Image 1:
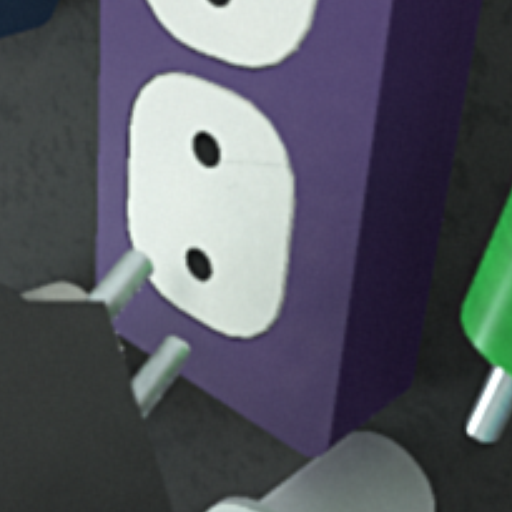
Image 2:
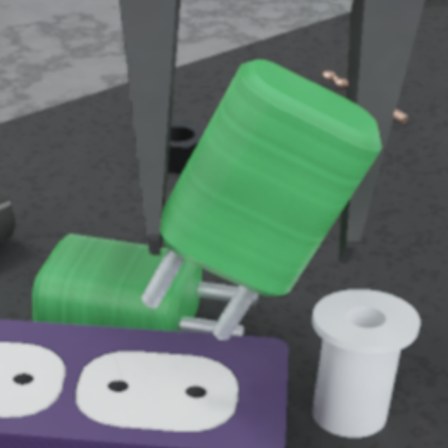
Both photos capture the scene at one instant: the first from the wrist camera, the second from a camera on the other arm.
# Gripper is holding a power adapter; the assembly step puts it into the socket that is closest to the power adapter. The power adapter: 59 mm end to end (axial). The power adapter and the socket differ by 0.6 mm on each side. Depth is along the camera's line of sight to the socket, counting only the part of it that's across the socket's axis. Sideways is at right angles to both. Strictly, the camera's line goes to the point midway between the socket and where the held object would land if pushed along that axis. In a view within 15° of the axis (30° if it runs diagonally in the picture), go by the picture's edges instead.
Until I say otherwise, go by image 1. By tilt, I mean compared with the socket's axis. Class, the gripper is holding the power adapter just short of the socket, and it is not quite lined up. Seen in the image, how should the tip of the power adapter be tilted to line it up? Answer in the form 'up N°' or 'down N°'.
down 21°
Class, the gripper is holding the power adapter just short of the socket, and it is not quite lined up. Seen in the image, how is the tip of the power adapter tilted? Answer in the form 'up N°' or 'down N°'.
up 21°
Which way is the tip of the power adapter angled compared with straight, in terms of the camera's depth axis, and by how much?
Toward the camera, 14°
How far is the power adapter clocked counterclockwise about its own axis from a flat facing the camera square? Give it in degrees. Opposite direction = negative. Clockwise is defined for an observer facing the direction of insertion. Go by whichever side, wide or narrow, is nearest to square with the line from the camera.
+35
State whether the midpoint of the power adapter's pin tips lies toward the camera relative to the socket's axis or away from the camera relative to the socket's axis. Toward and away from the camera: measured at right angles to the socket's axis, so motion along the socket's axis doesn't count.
toward
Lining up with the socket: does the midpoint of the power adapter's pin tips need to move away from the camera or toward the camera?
away
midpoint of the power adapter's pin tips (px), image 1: [162, 303]
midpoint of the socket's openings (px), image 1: [202, 208]
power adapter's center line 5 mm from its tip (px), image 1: [140, 331]
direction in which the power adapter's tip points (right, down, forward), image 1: [0.61, -0.67, 0.42]
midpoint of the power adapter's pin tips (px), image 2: [184, 319]
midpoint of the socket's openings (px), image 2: [156, 389]
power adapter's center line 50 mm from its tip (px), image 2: [294, 134]
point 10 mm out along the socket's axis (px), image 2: [158, 354]
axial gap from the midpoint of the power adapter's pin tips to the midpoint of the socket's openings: 16 mm
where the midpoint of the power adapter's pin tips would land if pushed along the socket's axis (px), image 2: [181, 372]
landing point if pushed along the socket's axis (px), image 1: [239, 261]
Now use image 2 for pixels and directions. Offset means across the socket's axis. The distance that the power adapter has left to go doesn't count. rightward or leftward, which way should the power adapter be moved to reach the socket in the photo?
leftward
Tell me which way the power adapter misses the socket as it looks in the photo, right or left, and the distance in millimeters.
Right, 6 millimeters
